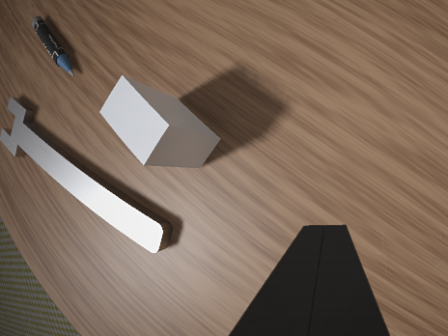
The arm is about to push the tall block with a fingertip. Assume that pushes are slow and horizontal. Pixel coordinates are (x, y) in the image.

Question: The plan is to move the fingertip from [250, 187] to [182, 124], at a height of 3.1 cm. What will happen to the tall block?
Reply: It slides, and turns counterclockwise by about 15° (seen from above).
